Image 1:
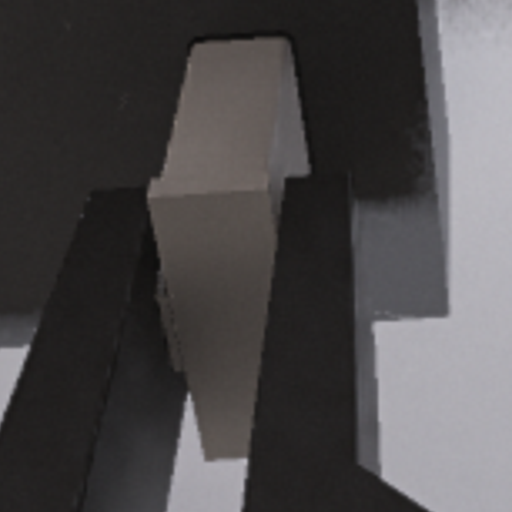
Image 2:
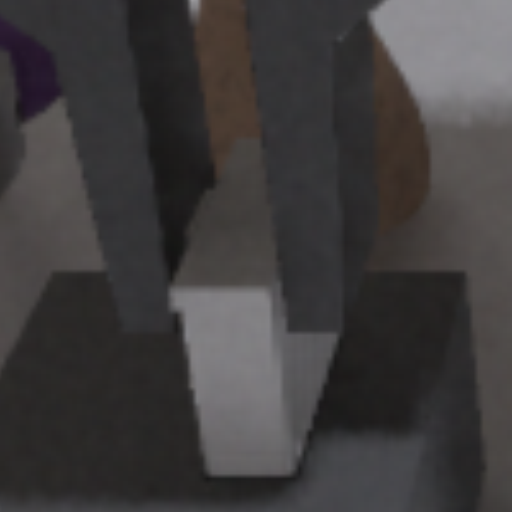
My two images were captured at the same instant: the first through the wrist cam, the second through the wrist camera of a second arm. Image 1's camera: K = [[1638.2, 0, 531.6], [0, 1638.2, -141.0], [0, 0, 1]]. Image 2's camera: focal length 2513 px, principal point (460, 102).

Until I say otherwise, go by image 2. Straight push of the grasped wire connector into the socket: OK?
Yes. It's lined up and straight, so push it straight in.
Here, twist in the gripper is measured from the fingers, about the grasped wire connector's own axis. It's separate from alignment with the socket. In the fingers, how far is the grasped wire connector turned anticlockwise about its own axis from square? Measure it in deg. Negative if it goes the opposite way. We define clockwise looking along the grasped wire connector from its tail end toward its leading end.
0.0
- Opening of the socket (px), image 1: (261, 159)
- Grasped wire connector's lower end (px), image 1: (261, 161)
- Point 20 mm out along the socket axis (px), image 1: (235, 323)
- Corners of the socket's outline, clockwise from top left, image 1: (185, 37), (293, 29), (330, 271), (231, 278)
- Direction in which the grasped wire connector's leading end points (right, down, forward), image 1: [-0.04, -0.49, 0.87]
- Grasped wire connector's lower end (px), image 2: (278, 395)
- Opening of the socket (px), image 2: (278, 397)
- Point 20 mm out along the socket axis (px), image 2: (253, 219)
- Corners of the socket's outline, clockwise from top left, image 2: (260, 320), (349, 320), (297, 482), (199, 481)
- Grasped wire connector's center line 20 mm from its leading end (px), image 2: (253, 217)
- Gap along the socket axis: 0.2 mm
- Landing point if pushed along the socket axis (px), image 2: (278, 397)
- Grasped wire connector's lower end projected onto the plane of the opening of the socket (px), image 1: (261, 159)
